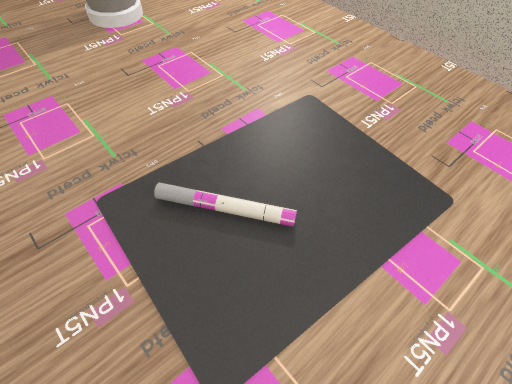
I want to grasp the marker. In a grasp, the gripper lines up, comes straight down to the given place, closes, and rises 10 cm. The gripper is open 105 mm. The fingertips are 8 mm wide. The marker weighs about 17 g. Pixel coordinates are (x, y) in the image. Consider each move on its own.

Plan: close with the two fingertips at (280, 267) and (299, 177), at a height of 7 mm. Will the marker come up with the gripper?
Yes

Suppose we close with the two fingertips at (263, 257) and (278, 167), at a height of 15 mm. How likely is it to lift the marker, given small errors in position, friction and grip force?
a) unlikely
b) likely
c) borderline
a

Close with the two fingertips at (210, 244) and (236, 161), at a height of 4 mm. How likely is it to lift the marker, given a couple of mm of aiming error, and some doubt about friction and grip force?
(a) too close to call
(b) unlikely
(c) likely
c
